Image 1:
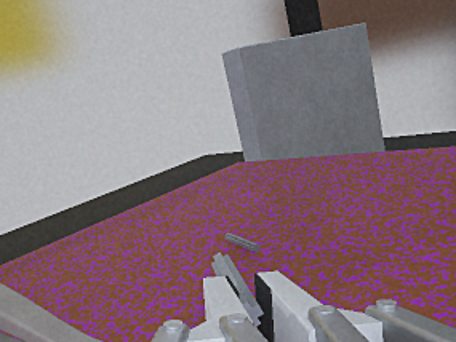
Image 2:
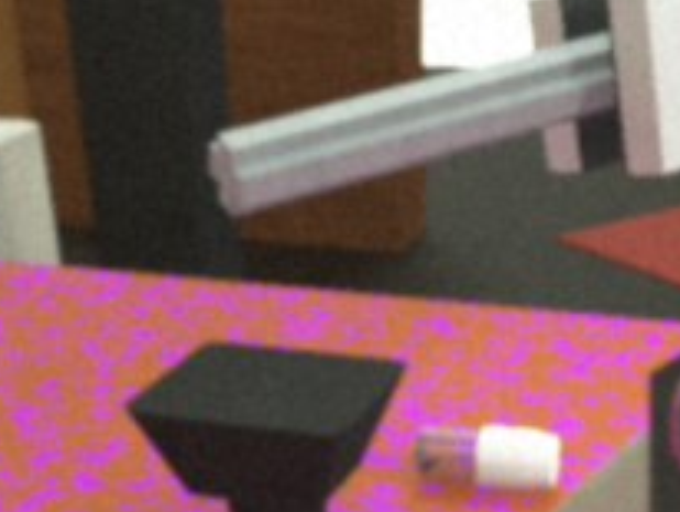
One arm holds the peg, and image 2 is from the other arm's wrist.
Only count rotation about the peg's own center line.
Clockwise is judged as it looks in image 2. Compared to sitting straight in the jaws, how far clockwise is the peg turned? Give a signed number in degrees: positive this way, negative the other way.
+27

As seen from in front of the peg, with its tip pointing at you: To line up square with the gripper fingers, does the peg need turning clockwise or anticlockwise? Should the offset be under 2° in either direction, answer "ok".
anticlockwise

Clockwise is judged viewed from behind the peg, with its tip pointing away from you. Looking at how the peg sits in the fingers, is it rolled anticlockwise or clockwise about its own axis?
anticlockwise
